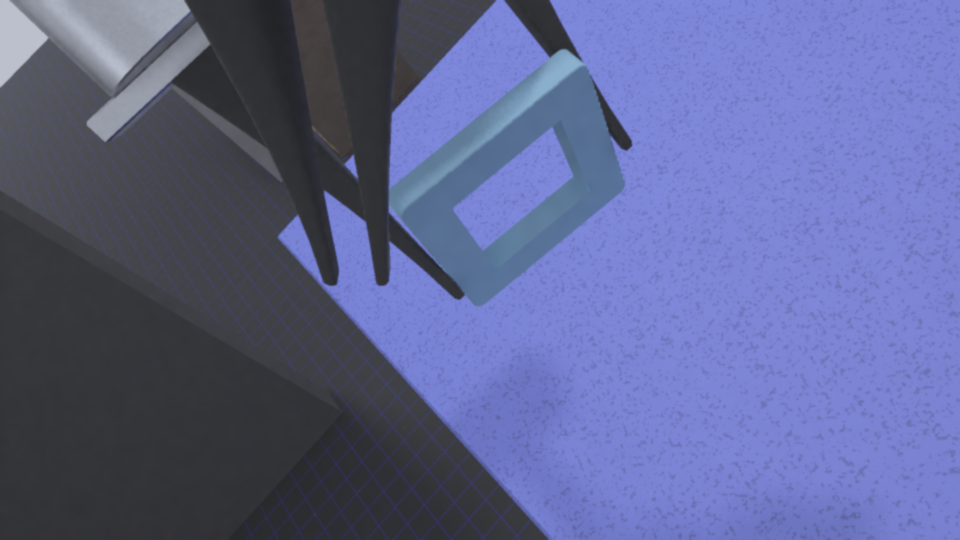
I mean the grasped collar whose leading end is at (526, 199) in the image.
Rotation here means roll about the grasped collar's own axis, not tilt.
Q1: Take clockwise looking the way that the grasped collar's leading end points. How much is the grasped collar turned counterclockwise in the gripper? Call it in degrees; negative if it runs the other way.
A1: 4.5
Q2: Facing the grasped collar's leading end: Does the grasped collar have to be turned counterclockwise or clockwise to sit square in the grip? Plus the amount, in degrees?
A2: Counterclockwise, 4.5°
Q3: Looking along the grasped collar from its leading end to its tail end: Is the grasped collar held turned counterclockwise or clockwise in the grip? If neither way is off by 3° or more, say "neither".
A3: Clockwise
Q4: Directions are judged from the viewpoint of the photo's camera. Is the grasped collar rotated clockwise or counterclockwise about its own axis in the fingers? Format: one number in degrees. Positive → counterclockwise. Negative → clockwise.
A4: -4.5
